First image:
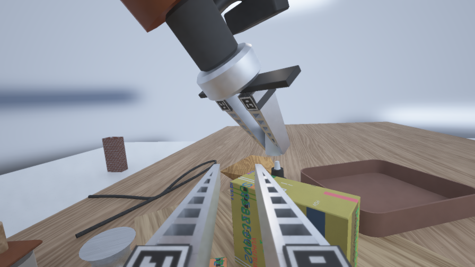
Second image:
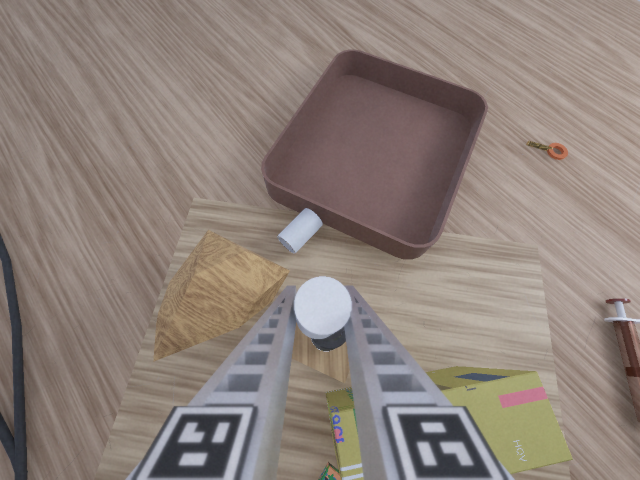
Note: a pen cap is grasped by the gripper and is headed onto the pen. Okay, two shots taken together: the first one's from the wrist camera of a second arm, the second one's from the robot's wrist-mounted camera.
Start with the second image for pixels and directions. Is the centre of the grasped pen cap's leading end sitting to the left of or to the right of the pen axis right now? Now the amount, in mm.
7 mm left
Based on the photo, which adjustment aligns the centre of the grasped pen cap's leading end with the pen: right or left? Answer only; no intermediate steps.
right
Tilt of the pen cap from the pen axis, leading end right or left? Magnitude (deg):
3° left
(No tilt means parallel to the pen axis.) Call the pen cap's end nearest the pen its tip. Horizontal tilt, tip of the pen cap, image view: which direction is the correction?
Right
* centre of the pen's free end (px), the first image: (277, 161)
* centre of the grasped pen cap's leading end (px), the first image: (273, 153)
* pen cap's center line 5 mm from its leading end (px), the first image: (273, 149)
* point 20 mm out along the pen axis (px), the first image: (276, 144)
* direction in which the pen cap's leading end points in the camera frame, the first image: [0.04, 0.98, 0.20]
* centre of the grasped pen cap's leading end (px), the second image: (318, 315)
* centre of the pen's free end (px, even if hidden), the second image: (331, 322)
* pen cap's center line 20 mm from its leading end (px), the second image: (320, 309)
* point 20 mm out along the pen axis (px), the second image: (334, 317)
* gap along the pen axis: 8 mm
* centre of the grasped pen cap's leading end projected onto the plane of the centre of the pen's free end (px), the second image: (317, 318)
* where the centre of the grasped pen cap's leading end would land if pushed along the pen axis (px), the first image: (274, 159)
